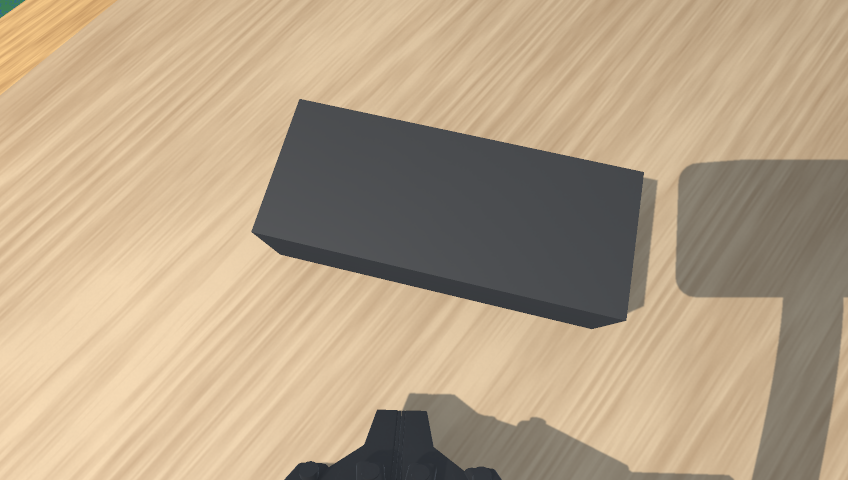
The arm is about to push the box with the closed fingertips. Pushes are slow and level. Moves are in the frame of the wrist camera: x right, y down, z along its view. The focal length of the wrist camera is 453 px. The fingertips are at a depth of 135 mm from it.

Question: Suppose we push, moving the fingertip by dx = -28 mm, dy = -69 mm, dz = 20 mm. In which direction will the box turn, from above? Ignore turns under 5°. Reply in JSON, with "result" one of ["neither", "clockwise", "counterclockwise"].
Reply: {"result": "clockwise"}

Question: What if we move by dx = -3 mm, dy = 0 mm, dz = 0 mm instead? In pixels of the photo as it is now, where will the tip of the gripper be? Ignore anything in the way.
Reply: (390, 429)

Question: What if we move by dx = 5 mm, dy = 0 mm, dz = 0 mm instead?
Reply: (419, 429)
